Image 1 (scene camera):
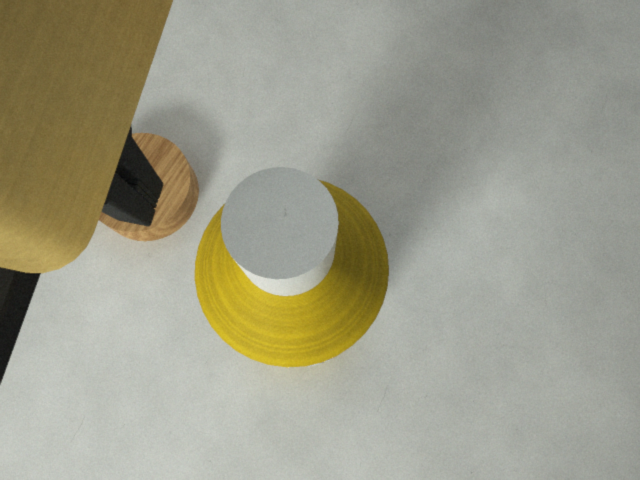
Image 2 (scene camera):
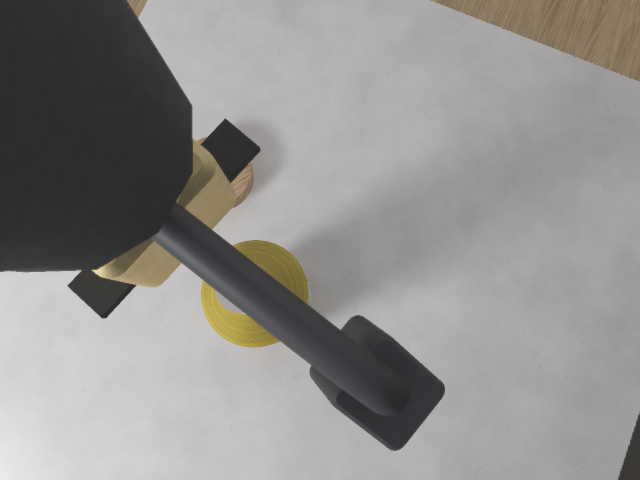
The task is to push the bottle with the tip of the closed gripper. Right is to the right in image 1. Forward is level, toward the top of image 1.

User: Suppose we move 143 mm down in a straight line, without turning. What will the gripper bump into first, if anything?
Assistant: The bottle
